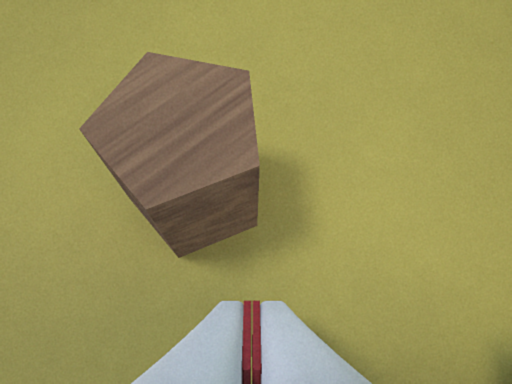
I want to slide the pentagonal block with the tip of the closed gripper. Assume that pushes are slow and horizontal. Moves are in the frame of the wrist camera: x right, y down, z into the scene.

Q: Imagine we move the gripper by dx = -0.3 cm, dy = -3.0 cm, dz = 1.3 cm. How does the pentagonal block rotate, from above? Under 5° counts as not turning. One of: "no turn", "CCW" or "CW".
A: CCW

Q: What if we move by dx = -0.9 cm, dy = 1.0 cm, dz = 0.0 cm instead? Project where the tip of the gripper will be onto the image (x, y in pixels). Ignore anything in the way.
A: [212, 353]

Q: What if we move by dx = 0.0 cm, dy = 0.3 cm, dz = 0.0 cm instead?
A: [251, 319]
